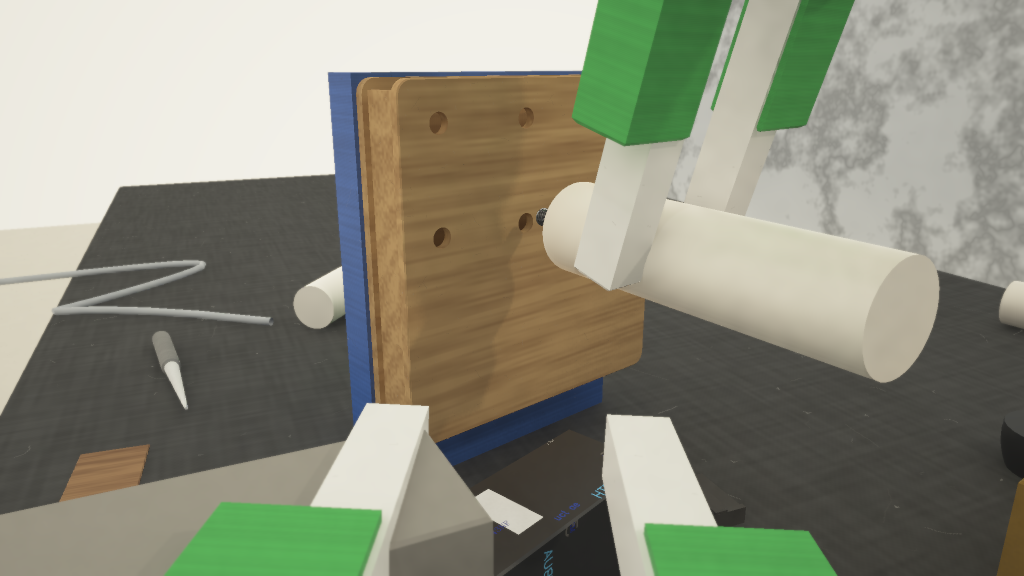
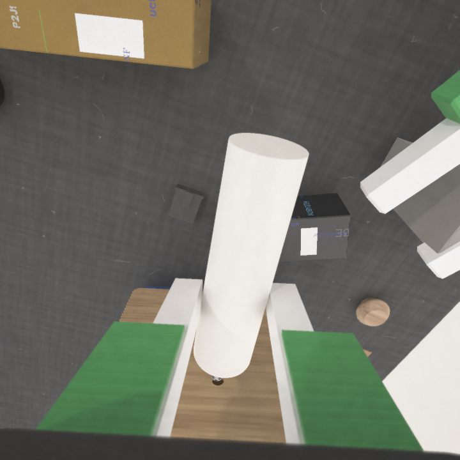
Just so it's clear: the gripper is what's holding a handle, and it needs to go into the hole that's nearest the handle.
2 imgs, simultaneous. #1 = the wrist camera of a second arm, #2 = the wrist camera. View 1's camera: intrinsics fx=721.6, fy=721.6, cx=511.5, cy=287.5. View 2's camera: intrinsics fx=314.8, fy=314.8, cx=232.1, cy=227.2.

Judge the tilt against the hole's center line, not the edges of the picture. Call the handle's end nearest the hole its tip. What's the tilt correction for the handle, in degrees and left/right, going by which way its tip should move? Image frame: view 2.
8° right
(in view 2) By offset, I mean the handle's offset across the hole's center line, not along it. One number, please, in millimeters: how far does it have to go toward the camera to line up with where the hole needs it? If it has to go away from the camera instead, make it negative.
-3.2 mm
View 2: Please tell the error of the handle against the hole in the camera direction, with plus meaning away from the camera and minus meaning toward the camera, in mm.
-3.2 mm
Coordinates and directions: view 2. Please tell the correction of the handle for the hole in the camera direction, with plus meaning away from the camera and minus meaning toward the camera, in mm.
+3.2 mm
